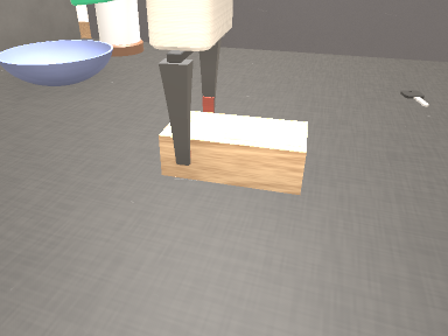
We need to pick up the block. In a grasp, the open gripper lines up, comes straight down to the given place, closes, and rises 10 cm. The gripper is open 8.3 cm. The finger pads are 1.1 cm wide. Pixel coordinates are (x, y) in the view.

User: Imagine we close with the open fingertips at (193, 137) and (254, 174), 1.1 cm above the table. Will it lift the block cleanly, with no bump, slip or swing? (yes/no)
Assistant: no
